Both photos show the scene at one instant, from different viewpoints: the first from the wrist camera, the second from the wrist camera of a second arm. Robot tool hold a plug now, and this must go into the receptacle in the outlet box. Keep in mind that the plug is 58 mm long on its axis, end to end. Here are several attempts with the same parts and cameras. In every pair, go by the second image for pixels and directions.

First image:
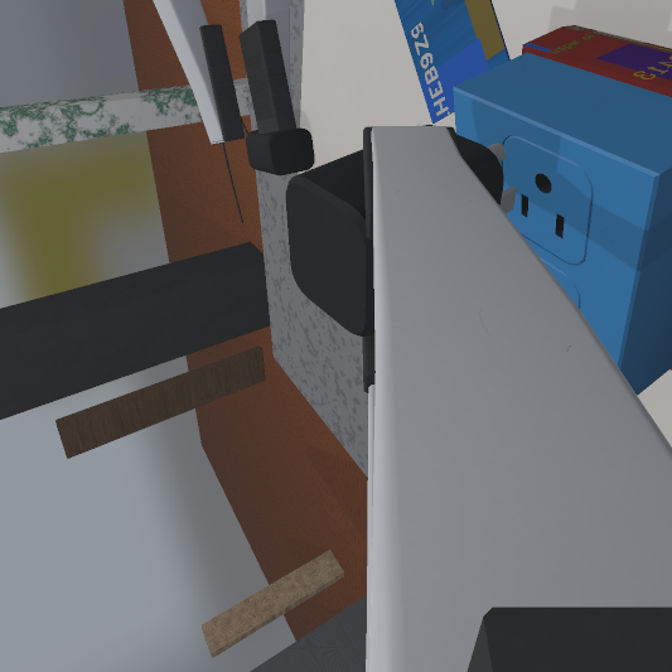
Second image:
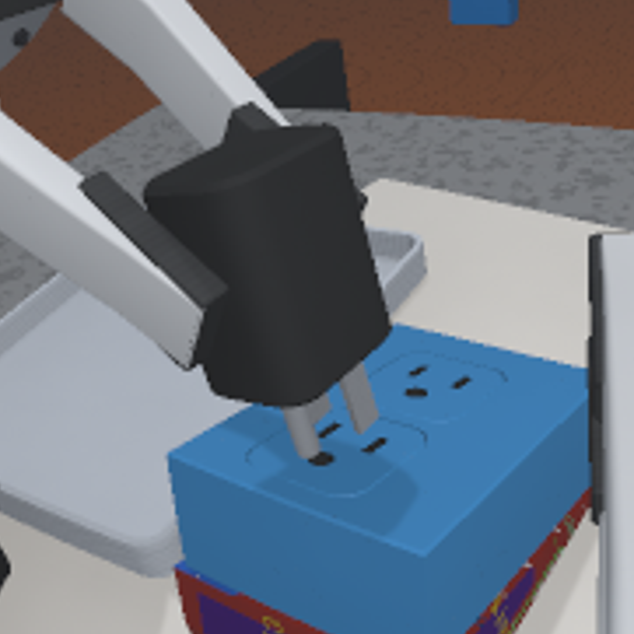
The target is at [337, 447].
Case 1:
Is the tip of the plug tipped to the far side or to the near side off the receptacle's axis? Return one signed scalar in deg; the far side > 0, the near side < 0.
2.1
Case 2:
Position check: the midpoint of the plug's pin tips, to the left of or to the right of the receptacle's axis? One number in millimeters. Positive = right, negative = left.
-2

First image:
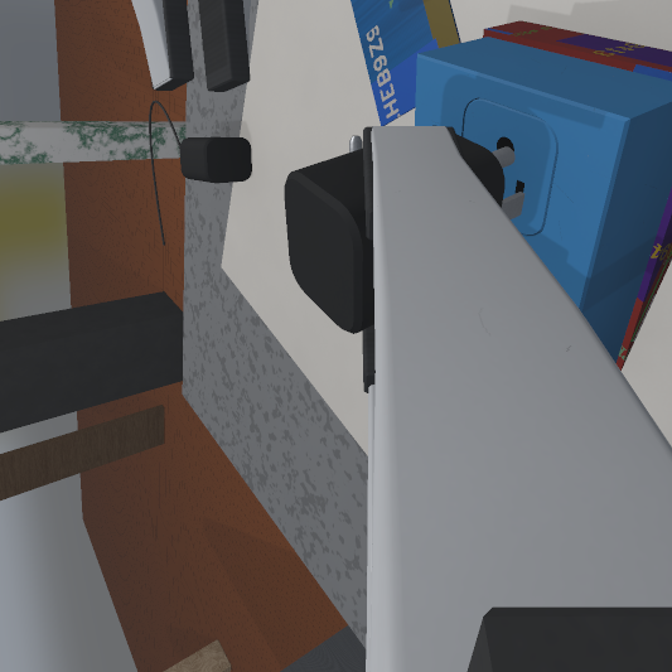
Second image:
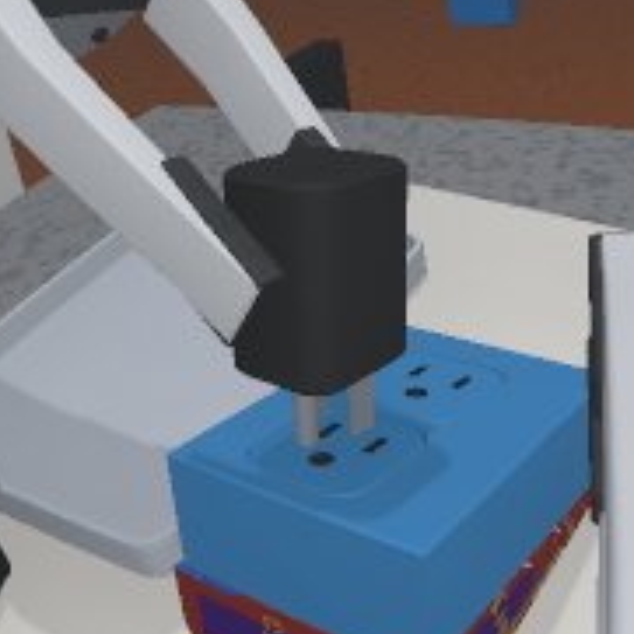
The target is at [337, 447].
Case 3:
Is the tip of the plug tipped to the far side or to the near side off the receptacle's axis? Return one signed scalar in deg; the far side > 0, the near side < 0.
0.0
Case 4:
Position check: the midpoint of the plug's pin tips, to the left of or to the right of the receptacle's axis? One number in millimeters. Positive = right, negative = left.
-3

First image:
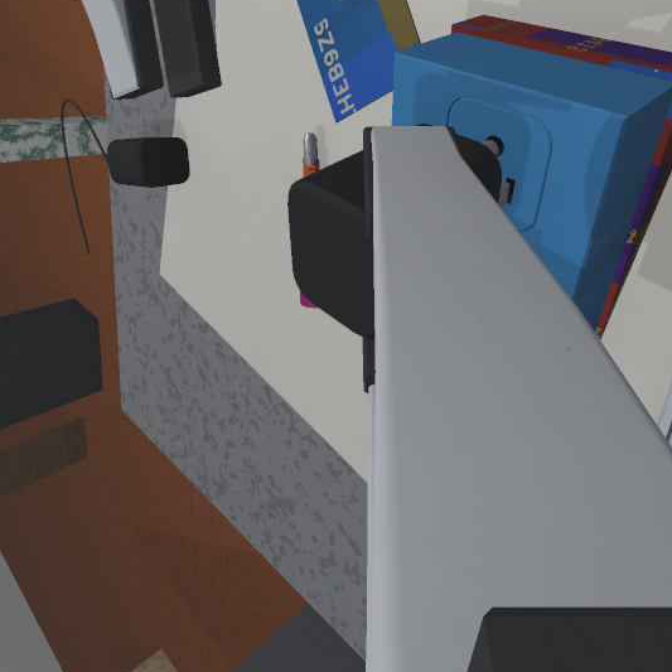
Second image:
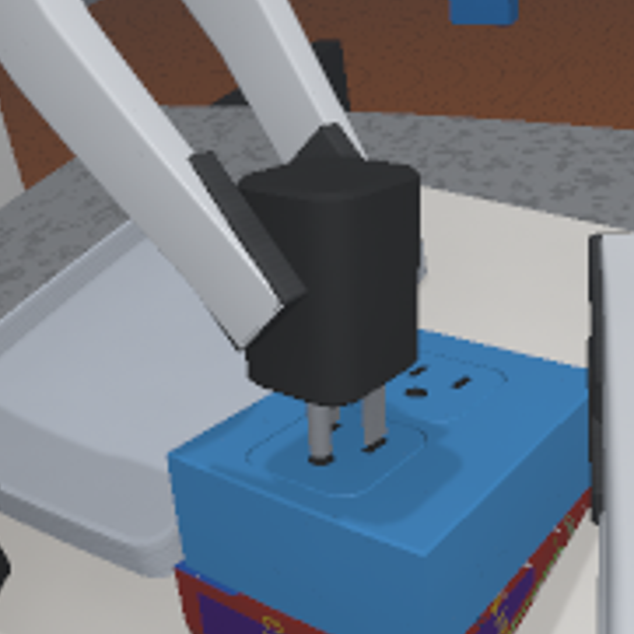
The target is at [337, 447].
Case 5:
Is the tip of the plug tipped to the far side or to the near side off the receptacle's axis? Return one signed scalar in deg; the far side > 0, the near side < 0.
-0.2
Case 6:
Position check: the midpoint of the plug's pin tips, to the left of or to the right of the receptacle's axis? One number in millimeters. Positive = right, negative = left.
0

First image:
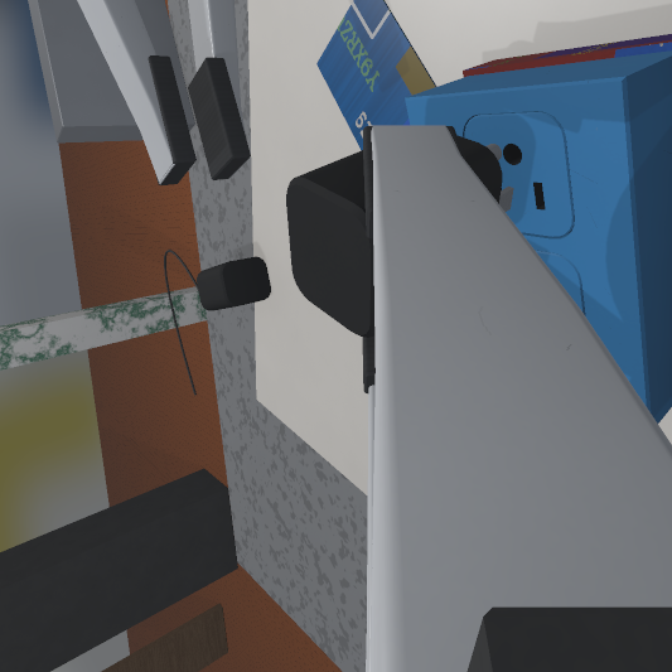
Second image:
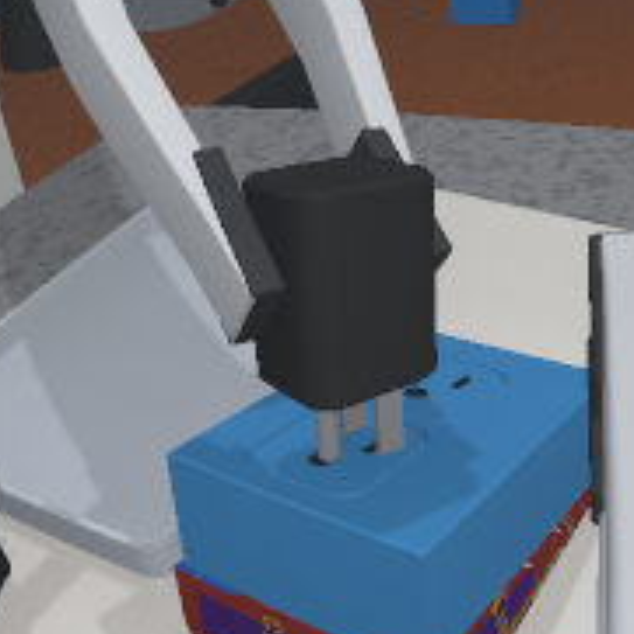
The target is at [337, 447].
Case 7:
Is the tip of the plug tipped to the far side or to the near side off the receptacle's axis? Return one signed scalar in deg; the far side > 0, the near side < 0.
-1.2
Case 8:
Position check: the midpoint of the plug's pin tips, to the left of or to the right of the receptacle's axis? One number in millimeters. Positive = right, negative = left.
3

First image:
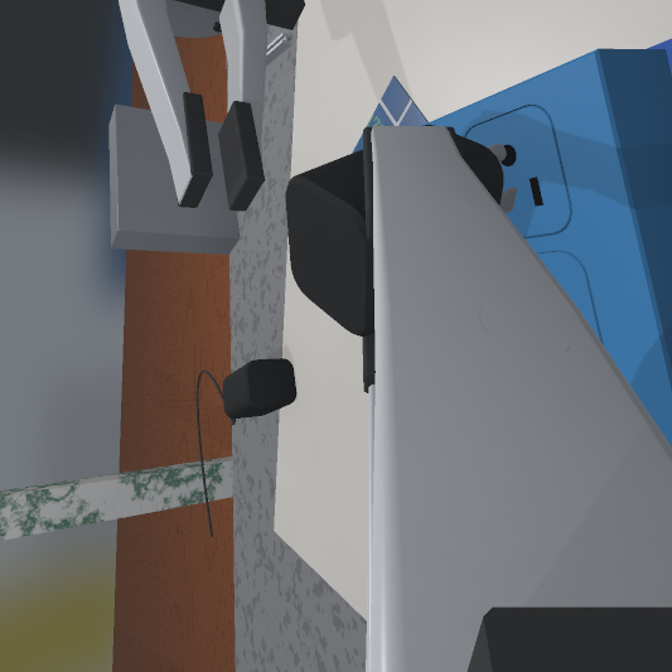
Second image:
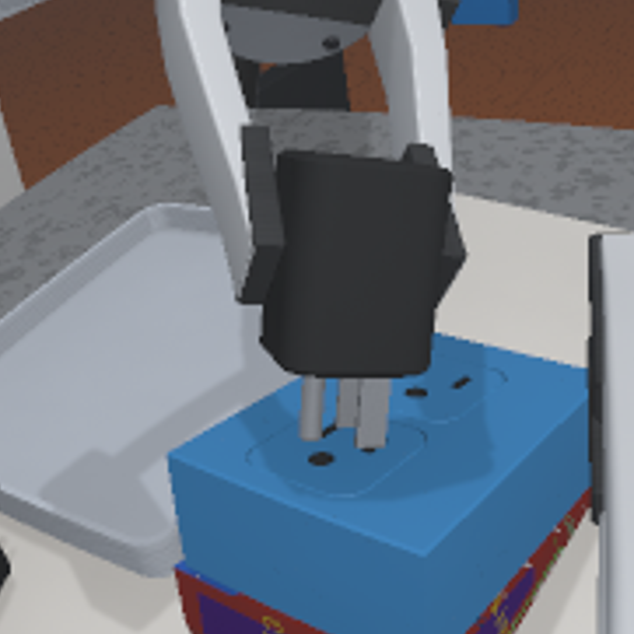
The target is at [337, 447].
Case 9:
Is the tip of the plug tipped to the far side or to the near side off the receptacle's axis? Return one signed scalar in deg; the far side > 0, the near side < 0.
-9.4
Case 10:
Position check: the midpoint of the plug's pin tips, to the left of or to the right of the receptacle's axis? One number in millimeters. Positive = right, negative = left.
0

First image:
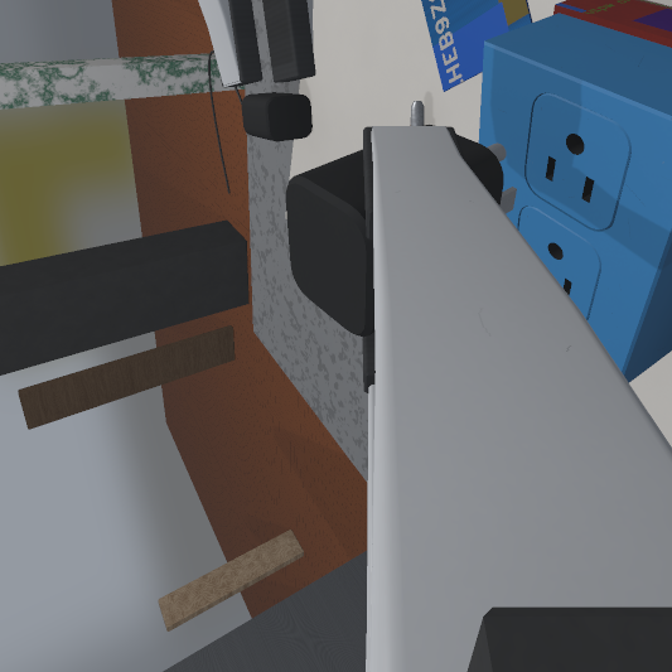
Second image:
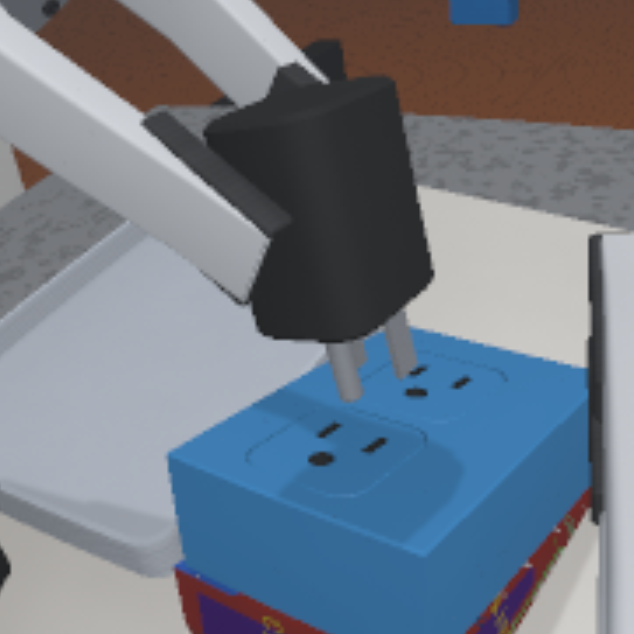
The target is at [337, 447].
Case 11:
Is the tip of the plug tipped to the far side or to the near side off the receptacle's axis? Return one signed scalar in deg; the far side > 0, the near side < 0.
0.9
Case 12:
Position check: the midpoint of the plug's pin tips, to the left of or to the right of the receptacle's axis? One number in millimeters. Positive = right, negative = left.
7
